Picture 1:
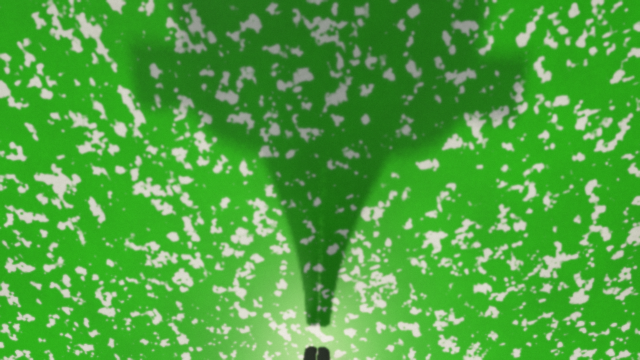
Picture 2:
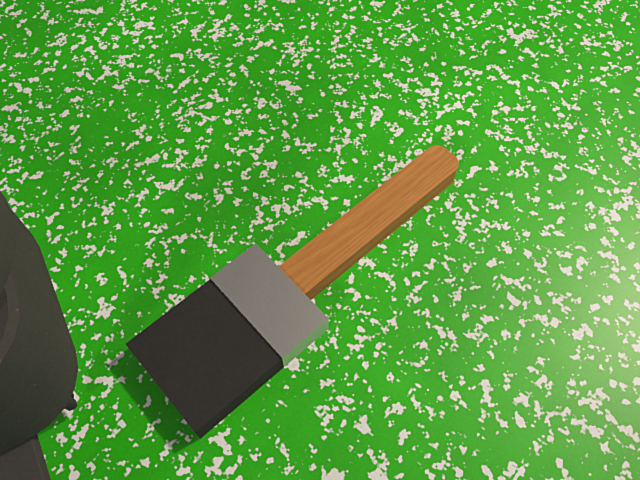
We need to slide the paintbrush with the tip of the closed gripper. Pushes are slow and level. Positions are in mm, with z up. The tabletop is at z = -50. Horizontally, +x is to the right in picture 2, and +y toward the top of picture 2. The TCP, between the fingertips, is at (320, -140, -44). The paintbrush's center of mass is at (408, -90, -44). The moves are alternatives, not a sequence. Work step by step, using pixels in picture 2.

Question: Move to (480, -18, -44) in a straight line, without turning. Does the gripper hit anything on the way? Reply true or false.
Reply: Path of the gripper's tip: (70, 400) to (435, 158)
Height above the table: 6 mm to 6 mm
After 28 mm, a finger hits the paintbrush at (128, 346).
Answer: true

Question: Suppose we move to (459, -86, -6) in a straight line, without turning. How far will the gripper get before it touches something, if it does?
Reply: Path of the gripper's tip: (70, 400) to (409, 242)
Height above the table: 6 mm to 44 mm
Nothing is in the way.
Answer: All the way

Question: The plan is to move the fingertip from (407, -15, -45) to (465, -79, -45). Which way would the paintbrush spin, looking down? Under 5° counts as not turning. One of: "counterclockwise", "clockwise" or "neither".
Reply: Center of mass: (288, 288)
Path: (290, 156) to (413, 269)
Looking along the push, its line passes 49 mm left of the center of mass.
Pushing on the left turns it clockwise.
Answer: clockwise
